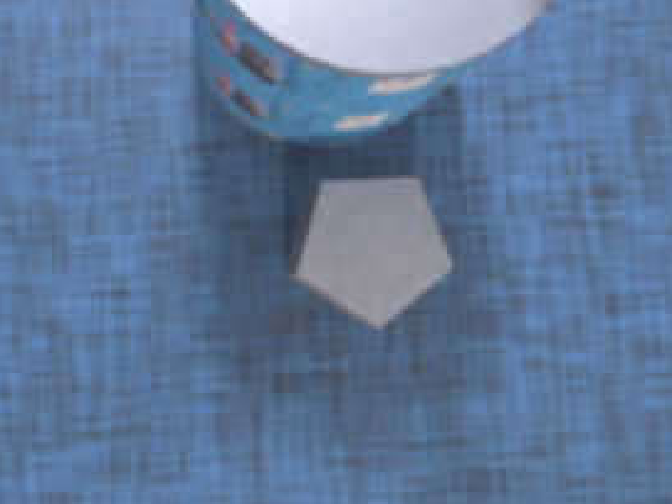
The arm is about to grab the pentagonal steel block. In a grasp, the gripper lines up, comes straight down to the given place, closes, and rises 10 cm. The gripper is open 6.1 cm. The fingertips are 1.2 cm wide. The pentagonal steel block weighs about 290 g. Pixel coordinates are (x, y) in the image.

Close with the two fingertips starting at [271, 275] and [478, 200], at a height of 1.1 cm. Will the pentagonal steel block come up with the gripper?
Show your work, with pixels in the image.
Way in: clear.
The fingers overlap it by 2.8 cm from their tips.
Width at the pads: 3.6 cm
Once gripped, the pads press on it head-on.
Weight: about 290 g
Center of mass: [361, 247], 0.2 cm horizontally from the middle of where it's gripped
The pads can hold that.
Answer: Yes
